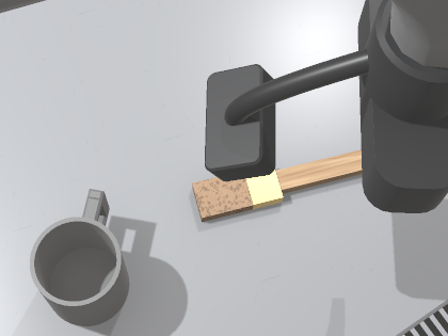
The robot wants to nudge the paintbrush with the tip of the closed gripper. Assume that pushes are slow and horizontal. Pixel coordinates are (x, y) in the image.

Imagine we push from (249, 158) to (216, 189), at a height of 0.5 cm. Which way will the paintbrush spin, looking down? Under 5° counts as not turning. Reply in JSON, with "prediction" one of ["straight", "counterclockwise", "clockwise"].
{"prediction": "counterclockwise"}
